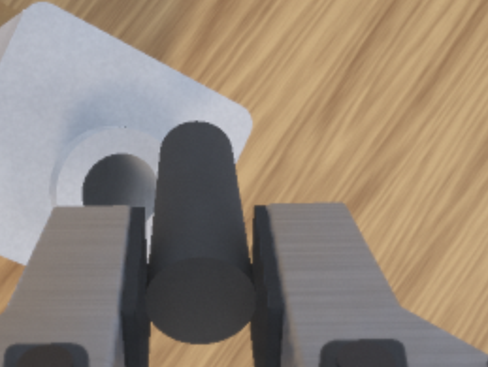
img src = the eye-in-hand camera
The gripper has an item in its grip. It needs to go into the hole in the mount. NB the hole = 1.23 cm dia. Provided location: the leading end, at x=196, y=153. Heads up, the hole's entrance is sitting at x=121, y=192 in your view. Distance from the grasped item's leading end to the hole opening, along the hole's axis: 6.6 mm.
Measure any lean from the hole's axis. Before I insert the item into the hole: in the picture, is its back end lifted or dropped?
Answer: Dropped
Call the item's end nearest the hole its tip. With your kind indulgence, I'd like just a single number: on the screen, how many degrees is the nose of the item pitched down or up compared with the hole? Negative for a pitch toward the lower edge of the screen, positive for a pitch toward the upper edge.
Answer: +28°
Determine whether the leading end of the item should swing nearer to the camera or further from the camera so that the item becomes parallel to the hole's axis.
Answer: Nearer
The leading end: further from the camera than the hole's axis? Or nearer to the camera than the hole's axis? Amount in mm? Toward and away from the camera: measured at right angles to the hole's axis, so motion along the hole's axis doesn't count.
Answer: Further, 7.0 mm
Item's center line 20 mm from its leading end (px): x=198, y=227
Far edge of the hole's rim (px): x=156, y=205
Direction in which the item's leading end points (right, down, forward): [0.00, -0.52, 0.86]
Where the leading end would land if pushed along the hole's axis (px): x=182, y=150
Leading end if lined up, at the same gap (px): x=132, y=198
